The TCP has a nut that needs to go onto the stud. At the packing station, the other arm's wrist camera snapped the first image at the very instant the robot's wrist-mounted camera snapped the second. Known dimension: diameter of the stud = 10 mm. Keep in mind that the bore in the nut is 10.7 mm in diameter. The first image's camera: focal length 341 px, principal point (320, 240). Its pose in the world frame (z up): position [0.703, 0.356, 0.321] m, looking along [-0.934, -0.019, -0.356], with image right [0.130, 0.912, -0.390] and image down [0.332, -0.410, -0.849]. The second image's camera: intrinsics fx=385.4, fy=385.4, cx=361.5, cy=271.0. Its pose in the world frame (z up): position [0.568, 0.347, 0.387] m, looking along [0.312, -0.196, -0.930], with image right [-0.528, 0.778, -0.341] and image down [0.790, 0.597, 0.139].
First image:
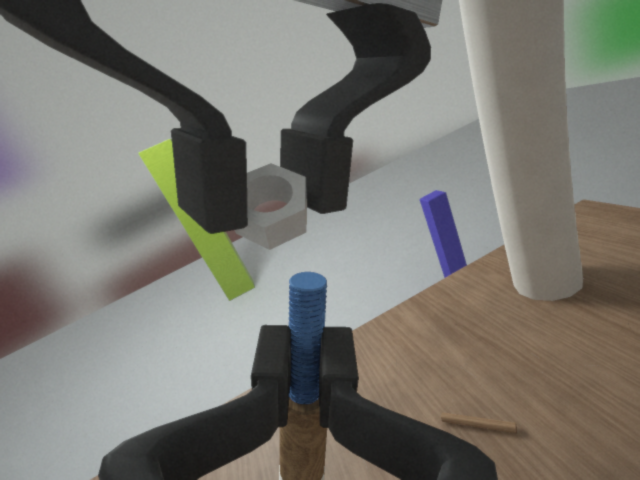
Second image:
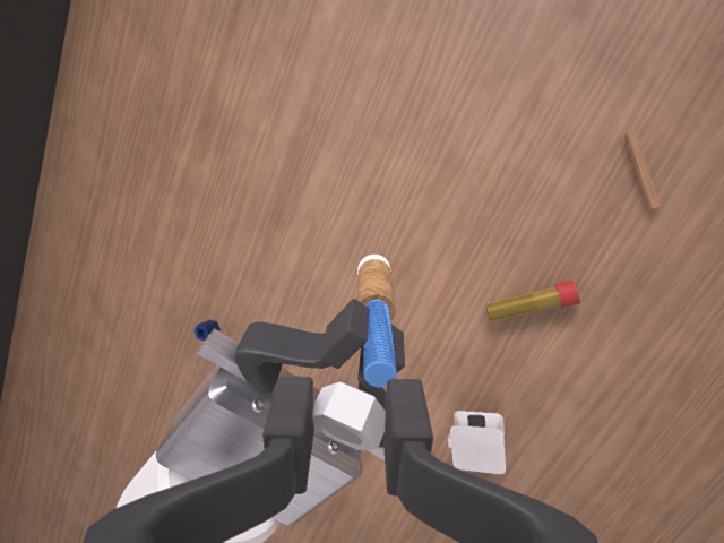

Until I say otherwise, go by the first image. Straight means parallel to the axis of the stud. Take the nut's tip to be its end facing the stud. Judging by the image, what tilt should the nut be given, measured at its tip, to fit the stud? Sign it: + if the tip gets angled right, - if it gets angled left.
-5°
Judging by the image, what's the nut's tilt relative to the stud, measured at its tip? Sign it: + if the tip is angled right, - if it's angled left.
5°
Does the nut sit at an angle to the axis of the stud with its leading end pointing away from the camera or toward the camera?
Away
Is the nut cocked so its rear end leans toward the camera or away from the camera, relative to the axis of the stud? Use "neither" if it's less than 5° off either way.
Toward
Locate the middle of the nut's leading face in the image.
(272, 217)
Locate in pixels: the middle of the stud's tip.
(308, 279)
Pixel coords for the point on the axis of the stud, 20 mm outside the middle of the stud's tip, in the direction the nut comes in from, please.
(310, 203)
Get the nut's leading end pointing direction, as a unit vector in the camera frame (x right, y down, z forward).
[0.01, 0.57, 0.82]
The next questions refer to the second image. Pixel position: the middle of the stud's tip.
(380, 375)
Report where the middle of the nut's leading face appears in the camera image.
(355, 401)
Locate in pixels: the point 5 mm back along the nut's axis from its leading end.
(347, 419)
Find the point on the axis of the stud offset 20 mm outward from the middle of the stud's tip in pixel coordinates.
(383, 428)
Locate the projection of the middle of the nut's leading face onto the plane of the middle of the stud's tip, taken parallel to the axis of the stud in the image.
(356, 360)
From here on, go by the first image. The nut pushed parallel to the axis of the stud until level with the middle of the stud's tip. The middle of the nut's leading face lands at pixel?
(273, 278)
